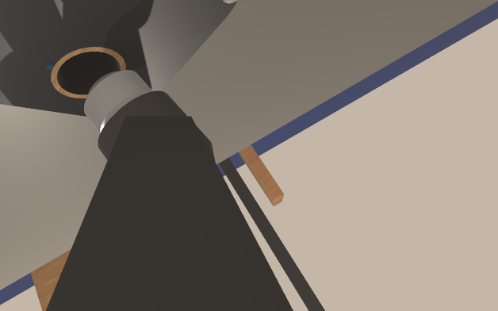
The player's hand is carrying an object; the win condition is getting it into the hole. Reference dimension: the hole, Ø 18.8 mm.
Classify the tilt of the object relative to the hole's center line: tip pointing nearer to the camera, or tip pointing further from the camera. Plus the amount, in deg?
3° nearer

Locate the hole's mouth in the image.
(89, 74)

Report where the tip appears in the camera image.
(107, 88)

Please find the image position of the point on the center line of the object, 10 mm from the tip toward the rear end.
(126, 113)

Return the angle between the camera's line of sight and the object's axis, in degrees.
58

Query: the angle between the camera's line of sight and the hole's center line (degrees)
49

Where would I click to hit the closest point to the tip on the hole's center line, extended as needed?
(92, 90)

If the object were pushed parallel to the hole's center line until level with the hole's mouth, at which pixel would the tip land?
(103, 72)
